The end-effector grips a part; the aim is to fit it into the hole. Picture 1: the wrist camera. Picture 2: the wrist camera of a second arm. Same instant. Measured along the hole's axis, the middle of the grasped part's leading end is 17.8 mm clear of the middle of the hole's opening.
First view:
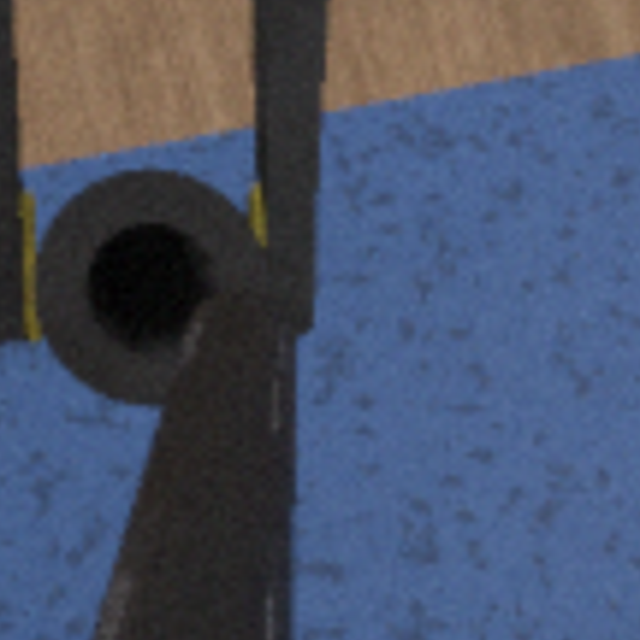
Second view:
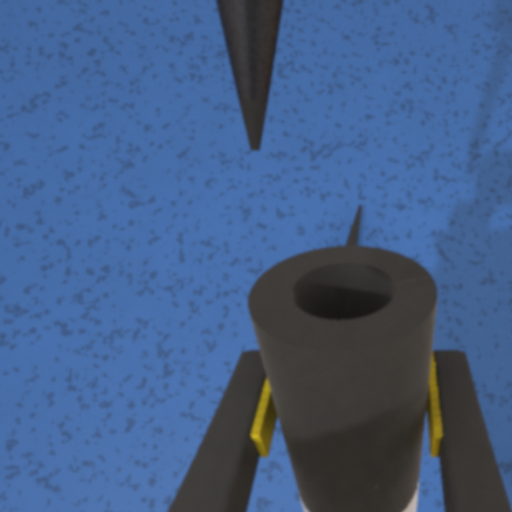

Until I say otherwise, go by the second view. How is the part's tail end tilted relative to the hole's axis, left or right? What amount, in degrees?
Right, 9 deg

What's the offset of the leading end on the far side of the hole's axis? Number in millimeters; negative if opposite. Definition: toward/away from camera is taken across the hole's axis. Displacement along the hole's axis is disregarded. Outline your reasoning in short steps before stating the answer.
Leading end at [255, 150], hole at [344, 288]
Gap along the axis ≈ 17.8 mm
Pushed straight in, it lands at [282, 286]
Its miss has a component of 9.3 px to the far side
Scale that way ≈ 3.88 px/mm
Offset = 9.3 / 3.88 = 2.4 mm
Final answer: 2.4

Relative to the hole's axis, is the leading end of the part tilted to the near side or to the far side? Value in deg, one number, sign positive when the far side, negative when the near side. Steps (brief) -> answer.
If it were straight, the part would be seen about 76° from end-on
It's seen about 82° from end-on
Its tail end leans 82 - 76 = 6° to the far side, so its leading end points to the near side
Final answer: -6

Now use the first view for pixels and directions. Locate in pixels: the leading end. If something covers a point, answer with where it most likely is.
[247, 301]

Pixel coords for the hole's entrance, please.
[152, 289]

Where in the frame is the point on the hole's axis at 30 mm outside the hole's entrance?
[165, 305]

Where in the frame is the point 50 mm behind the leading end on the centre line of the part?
[225, 442]

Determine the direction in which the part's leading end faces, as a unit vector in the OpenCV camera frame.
[0.01, -0.36, 0.93]

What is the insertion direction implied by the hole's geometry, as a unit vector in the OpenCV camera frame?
[-0.12, -0.22, 0.97]

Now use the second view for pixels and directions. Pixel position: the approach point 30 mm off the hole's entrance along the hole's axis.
[321, 6]

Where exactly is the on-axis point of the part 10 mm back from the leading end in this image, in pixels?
[250, 38]

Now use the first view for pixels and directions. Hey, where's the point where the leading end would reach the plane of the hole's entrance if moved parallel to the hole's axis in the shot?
[232, 292]

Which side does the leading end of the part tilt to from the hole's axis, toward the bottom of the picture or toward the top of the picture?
Up

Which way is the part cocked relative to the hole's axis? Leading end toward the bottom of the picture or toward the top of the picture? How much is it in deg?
Up, 8 deg
